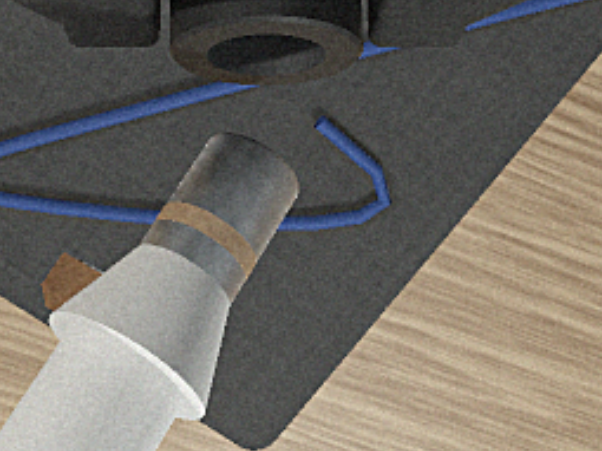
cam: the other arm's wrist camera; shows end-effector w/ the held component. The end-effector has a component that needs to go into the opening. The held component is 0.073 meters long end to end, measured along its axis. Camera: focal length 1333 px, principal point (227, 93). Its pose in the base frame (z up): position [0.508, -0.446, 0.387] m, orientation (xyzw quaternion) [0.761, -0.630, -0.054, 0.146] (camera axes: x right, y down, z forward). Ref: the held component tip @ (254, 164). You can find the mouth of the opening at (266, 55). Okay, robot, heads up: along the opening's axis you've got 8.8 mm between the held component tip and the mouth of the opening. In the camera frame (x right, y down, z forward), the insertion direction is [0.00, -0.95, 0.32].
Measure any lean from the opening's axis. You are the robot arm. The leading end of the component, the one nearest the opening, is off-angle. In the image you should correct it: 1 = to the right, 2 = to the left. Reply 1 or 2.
2

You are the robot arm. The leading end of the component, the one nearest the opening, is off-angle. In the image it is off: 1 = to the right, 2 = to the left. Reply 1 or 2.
1

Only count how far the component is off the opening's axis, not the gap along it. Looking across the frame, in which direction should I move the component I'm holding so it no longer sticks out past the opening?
To the right.

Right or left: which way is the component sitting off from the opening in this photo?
left

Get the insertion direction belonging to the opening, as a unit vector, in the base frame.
[0.81, 0.11, -0.58]

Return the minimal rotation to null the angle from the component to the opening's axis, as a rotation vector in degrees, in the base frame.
[19, -5, 26]

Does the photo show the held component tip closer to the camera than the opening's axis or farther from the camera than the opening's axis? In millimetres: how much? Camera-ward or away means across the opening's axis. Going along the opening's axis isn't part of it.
5.9 mm farther

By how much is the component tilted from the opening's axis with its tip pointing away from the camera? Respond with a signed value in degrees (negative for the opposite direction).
14

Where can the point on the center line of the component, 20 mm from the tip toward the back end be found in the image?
(142, 339)

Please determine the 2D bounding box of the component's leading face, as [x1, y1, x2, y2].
[212, 132, 298, 196]

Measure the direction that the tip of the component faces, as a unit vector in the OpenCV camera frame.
[0.50, -0.74, 0.45]

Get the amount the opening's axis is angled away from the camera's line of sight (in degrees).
70

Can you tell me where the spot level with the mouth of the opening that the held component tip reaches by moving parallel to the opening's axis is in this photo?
(254, 76)
